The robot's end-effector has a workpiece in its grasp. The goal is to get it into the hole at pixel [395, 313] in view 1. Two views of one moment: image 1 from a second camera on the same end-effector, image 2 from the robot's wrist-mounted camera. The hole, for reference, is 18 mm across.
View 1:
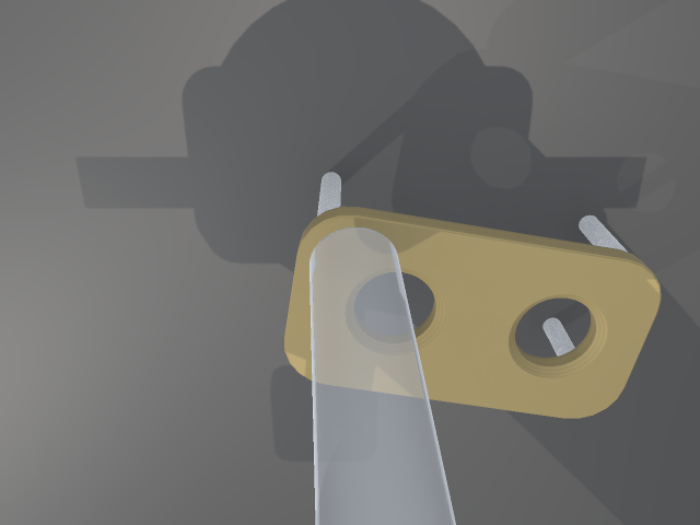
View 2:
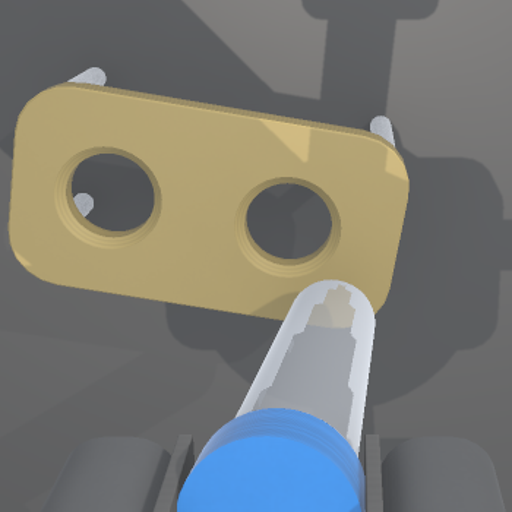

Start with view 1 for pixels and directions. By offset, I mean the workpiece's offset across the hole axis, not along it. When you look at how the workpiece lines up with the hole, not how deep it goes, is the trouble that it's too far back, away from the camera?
No

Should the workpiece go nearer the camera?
No

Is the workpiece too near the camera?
Yes

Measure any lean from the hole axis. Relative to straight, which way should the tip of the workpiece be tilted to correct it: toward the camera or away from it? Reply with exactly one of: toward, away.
away

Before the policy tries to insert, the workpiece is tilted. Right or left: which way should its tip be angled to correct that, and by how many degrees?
Right, 2.9 degrees

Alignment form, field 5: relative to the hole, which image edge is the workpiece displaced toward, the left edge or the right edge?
Left edge

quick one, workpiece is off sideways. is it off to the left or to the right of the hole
to the left

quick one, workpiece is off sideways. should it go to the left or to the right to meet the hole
to the right
